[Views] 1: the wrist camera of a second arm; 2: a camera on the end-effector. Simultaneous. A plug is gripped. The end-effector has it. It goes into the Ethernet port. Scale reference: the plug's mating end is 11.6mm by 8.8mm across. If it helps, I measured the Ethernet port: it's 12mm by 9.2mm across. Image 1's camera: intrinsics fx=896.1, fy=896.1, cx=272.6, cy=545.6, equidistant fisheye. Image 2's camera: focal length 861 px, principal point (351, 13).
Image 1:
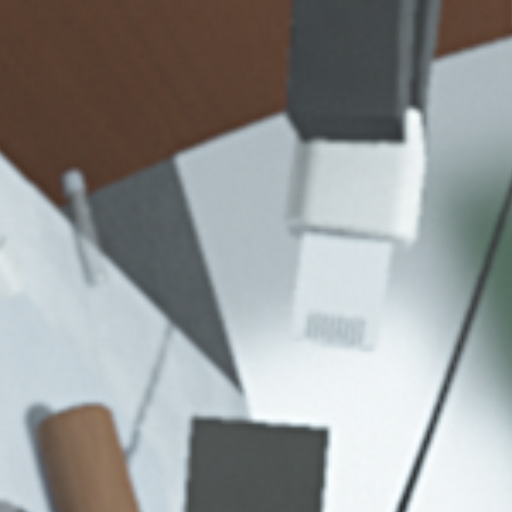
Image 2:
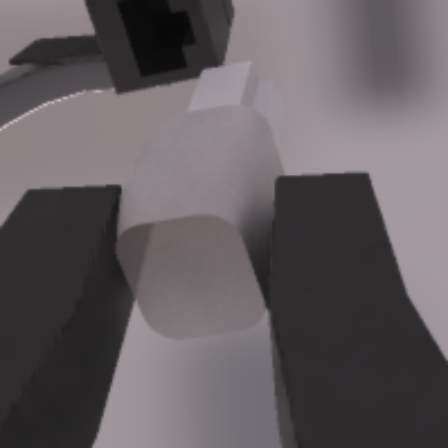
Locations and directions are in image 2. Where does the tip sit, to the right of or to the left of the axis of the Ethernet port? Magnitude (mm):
Right, 14 mm
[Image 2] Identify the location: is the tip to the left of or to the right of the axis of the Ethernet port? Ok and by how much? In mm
Right, 14 mm
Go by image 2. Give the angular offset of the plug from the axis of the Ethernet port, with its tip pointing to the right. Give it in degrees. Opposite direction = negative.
+3
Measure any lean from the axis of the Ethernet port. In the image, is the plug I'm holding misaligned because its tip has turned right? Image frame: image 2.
Yes
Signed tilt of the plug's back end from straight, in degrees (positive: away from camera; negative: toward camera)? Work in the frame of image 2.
+5°
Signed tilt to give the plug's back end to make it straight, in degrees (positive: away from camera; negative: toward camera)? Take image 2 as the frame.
-5°
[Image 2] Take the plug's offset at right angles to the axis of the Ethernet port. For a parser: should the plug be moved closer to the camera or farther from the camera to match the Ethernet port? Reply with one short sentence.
It should be moved closer to the camera.
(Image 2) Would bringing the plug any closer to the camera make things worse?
No
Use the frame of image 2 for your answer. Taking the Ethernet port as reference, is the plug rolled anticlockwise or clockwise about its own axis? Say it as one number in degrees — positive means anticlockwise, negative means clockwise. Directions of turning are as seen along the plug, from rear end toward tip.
+1
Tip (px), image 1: (332, 346)
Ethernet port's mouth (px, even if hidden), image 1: (265, 422)
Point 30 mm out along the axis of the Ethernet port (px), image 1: (284, 187)
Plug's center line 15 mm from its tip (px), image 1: (347, 238)
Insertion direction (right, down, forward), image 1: [-0.08, 0.99, 0.11]
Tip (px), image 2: (239, 102)
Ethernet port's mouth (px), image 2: (152, 35)
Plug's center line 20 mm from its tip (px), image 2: (214, 196)
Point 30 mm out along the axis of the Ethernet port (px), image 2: (107, 142)
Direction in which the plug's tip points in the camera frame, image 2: [0.03, -0.43, 0.90]
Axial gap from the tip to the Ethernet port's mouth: 11 mm
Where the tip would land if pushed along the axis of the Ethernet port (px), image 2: (245, 65)
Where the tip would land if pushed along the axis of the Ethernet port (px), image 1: (326, 430)
